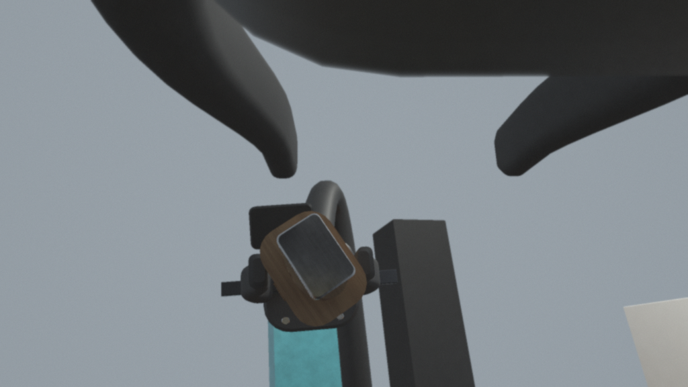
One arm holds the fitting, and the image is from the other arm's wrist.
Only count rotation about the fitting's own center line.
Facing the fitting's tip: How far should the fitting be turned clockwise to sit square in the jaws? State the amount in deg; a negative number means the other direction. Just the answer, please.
+30
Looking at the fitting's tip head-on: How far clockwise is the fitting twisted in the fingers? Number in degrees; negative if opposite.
-30
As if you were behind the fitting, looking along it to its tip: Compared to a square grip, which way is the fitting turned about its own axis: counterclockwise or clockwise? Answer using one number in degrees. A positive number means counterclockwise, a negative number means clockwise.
-30
